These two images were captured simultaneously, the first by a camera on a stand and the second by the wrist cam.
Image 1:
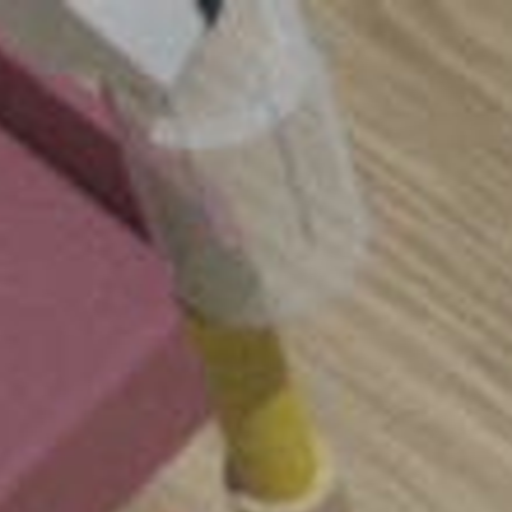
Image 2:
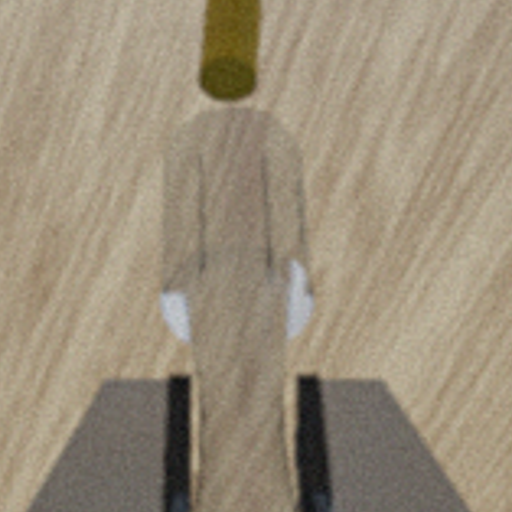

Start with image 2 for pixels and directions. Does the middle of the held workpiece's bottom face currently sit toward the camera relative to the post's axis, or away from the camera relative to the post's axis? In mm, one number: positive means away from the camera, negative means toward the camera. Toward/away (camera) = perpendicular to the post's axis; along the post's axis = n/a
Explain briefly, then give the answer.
Image 2: leading end at [232, 161], post at [227, 80]
Image 1: leading end at [264, 241], post at [215, 284]
Let g be the gap along the axis, d the offset away from image 2's camera, and s the offset to the right in image 2
s ≈ 1.2 mm
In image 2 it looks 8.9 mm out along the axis: 0.63 g + 0.78 d = 8.9
In image 1 it looks 1.9 mm out along the axis: 0.5 g - 0.59 d + 0.63 s = 1.9
Solving: g = 8.1 mm, d = 4.9 mm
Final answer: 4.9

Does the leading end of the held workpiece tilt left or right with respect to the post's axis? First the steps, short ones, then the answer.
Leading end at [232, 161]
30 mm back along its center line: [239, 352]
If it were straight, that would be at [217, 364]
The difference has a component of 20.6 px right
At about 10.26 px/mm, that's 20.6 / 10.26 = 2.0 mm
Its back end leans asin(2.0 / 30) = 4° that way, so its leading end points left
Final answer: Left

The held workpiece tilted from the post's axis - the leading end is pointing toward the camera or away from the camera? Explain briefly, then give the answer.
Leading end at [232, 161]
30 mm back along its center line: [239, 352]
If it were straight, that would be at [217, 364]
The difference has a component of 12.5 px toward the camera
At about 6.92 px/mm, that's 12.5 / 6.92 = 1.8 mm
Its back end leans asin(1.8 / 30) = 3° that way, so its leading end points away from the camera
Final answer: Away
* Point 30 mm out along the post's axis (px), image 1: [145, 76]
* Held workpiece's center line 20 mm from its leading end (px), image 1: [213, 81]
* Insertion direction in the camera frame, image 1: [-0.02, 0.33, 0.94]
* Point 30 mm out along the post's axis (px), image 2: [212, 270]
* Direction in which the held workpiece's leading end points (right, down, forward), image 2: [-0.01, -0.64, 0.77]
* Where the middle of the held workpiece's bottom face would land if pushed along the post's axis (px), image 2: [236, 114]
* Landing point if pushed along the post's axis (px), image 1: [280, 294]
